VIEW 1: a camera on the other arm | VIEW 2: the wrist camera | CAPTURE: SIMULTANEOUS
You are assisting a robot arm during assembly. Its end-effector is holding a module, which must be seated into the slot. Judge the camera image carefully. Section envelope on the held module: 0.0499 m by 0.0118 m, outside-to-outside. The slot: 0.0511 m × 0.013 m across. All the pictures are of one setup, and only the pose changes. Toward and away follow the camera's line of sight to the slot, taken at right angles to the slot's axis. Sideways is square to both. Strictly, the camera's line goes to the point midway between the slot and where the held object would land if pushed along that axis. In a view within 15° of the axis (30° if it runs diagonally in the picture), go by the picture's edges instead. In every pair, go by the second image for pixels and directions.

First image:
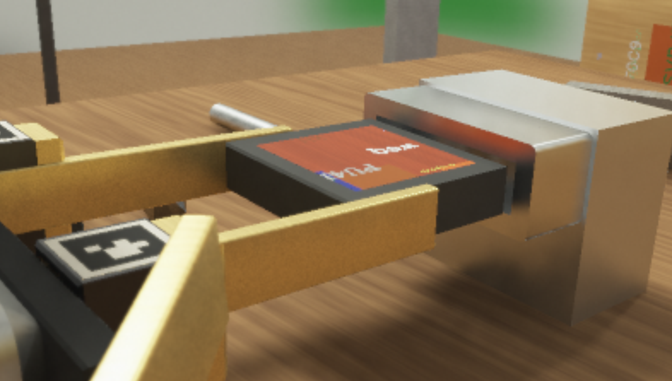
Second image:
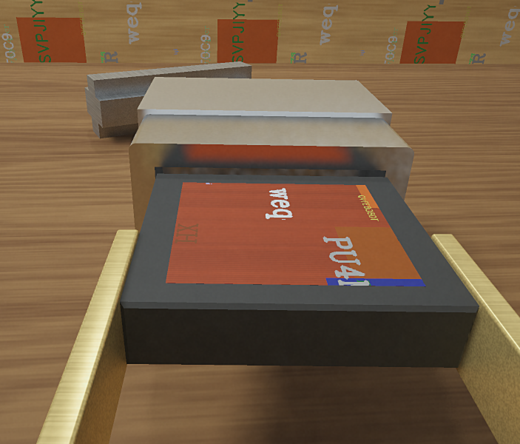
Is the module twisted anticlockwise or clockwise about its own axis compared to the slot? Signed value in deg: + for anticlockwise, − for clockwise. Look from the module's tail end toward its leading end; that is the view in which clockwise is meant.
0
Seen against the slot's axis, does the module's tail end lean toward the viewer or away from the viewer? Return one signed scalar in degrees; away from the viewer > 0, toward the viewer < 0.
0
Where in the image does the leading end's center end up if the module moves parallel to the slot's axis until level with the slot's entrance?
(269, 194)
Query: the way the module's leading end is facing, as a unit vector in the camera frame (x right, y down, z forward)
[0.00, -0.49, 0.87]

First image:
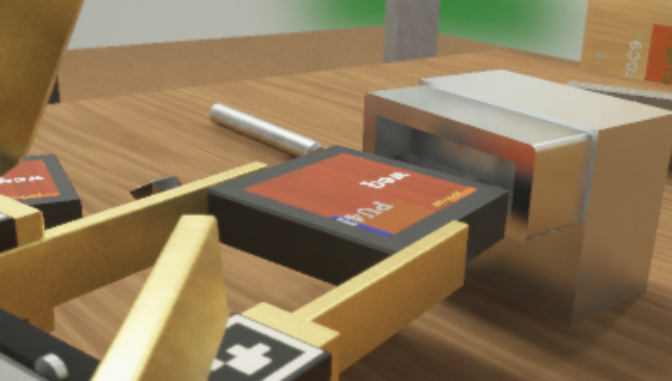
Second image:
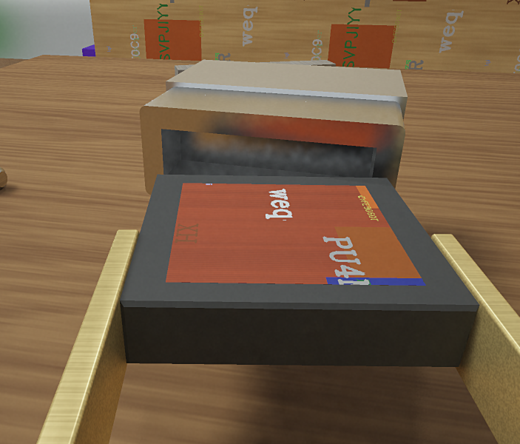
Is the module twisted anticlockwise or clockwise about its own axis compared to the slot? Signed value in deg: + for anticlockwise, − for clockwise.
-1
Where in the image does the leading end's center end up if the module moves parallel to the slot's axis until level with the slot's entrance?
(277, 181)
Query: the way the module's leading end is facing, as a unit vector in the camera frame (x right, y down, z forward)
[0.00, -0.48, 0.88]

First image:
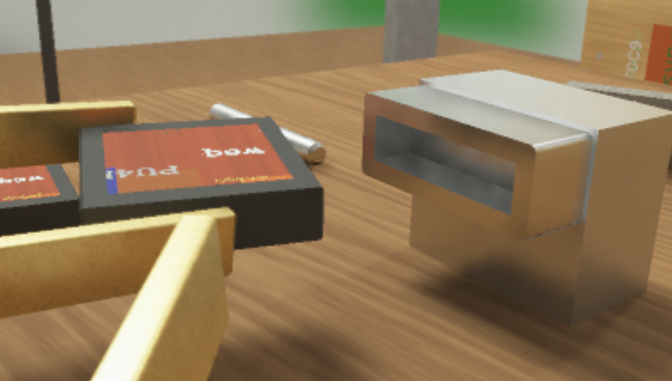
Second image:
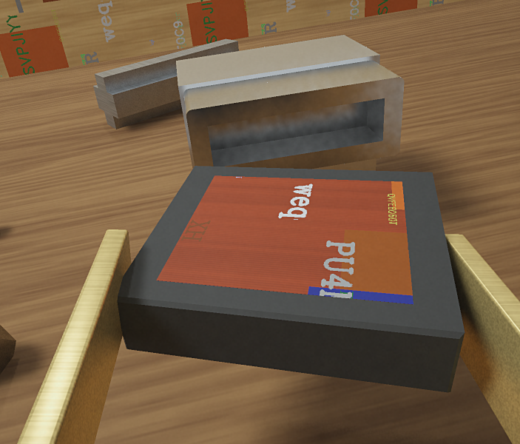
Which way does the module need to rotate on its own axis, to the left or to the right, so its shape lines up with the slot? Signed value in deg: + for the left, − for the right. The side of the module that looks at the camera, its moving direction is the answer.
2
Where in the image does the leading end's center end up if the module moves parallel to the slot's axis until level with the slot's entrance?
(273, 131)
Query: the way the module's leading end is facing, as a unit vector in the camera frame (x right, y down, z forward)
[0.25, -0.55, 0.80]

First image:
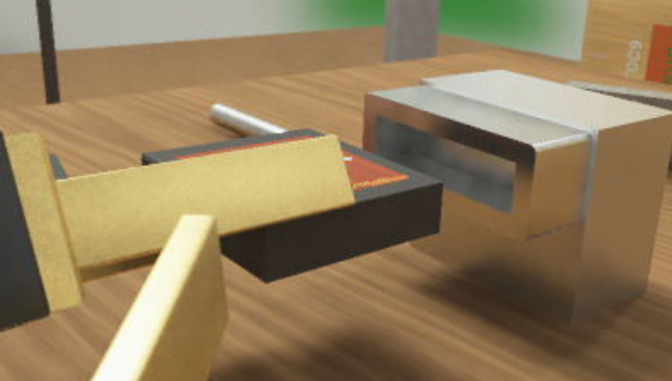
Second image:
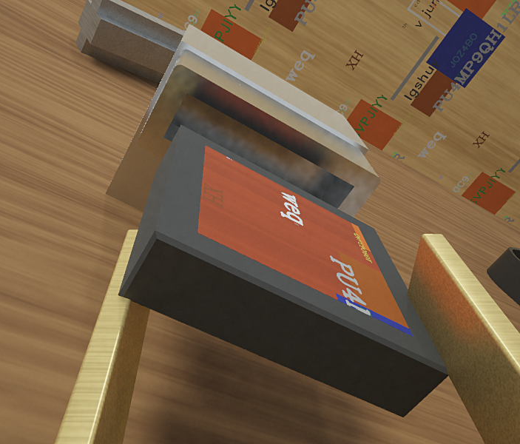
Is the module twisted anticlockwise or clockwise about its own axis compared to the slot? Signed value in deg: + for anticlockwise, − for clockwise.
0
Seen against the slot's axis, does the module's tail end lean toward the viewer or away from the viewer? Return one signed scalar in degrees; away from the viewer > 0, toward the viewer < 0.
0
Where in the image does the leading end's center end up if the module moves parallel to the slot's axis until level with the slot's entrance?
(261, 162)
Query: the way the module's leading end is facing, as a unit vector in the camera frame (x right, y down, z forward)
[0.00, -0.48, 0.88]
